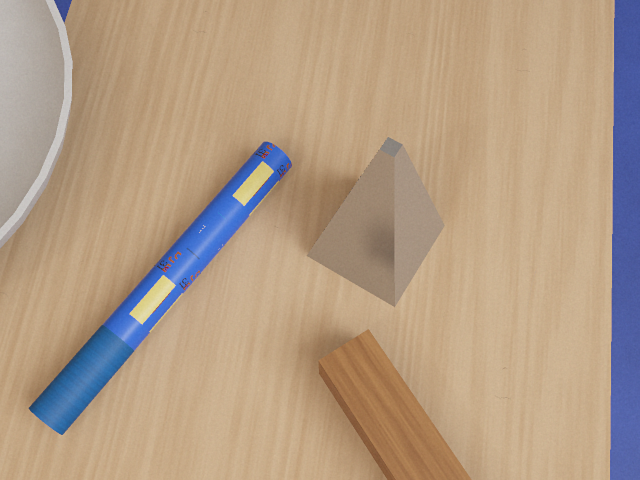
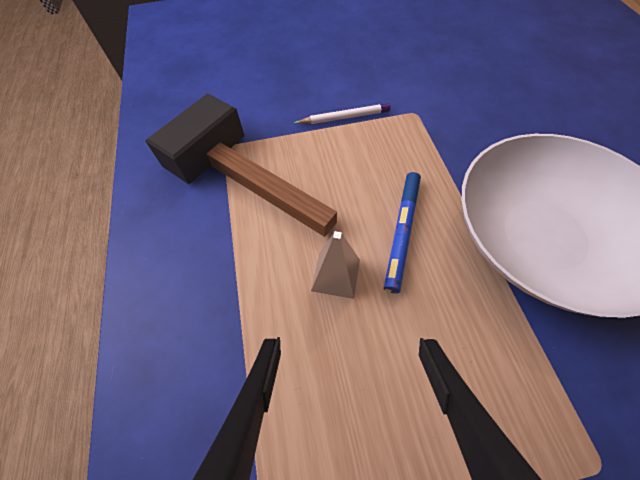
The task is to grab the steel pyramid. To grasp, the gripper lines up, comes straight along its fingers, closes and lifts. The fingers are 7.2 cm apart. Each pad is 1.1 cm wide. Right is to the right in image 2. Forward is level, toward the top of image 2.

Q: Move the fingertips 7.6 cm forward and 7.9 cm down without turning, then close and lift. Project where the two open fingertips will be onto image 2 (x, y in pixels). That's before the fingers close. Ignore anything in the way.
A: [297, 272] and [383, 272]

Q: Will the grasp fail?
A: Yes

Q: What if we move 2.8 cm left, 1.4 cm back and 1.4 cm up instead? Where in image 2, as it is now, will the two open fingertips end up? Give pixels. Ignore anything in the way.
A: [215, 371] and [369, 372]

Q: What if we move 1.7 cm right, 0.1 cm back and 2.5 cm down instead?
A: [314, 356] and [438, 357]

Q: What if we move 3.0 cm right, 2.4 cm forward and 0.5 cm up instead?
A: [337, 298] and [471, 298]

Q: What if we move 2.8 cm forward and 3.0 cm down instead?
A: [289, 310] and [401, 310]
